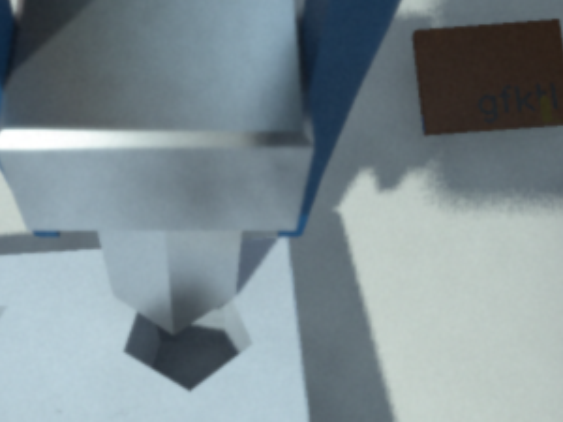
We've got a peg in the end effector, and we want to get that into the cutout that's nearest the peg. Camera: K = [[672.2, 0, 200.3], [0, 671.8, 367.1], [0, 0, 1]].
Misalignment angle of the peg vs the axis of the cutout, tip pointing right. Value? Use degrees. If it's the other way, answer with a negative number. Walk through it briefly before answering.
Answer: Tip at (174, 278)
30 mm back along its center line: (165, 149)
If it were straight, that would be at (154, 151)
The difference has a component of 11.8 px right
At about 8.12 px/mm, that's 11.8 / 8.12 = 1.5 mm
Its tail end leans asin(1.5 / 30) = 3° that way, so its tip points left
Answer: -3
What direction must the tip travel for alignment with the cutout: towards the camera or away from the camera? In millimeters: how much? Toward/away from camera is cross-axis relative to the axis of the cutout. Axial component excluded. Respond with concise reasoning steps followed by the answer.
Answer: Tip at (174, 278), cutout at (187, 328)
Gap along the axis ≈ 1.5 mm
Pushed straight in, it lands at (175, 282)
Its miss has a component of 47.2 px away from the camera
Scale that way ≈ 5.37 px/mm
Offset = 47.2 / 5.37 = 8.8 mm
Answer: 8.8 mm towards
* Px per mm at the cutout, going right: 6.2
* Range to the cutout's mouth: 10.8 cm
